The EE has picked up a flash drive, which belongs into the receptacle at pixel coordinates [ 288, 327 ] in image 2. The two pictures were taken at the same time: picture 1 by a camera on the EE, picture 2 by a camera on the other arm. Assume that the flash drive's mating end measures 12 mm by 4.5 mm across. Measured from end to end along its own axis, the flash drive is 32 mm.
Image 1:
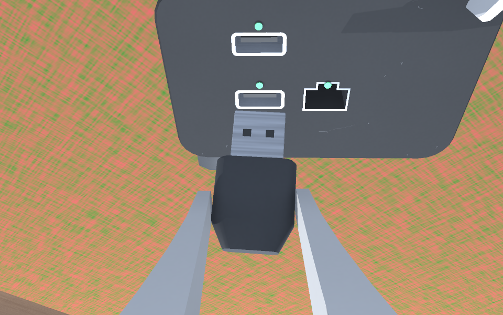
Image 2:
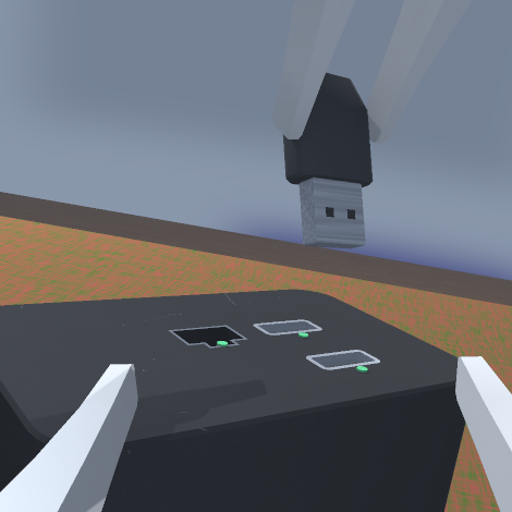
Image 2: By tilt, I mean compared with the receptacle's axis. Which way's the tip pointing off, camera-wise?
Toward the camera.

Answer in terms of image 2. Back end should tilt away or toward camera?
toward

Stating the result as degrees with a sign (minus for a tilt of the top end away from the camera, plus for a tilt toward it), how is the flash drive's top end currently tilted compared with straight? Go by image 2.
-21°

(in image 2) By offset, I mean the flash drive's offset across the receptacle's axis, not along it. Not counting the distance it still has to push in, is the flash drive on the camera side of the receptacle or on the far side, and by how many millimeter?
On the camera side, 8.9 mm.

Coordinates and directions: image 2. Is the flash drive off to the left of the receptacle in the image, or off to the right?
It's off to the right.

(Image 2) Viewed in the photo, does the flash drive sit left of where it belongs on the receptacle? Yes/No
No

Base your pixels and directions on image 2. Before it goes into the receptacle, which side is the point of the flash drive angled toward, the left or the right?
It's angled toward the right.
